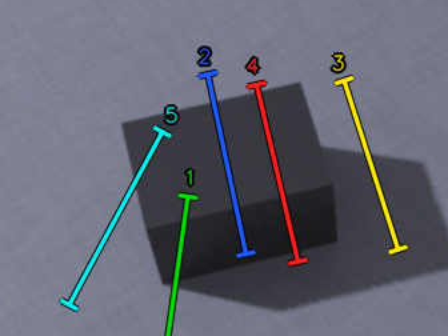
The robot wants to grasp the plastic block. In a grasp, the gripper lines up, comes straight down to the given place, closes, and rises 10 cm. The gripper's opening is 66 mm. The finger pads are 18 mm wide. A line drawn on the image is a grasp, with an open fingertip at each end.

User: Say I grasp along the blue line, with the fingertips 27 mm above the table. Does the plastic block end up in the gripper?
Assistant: Yes.
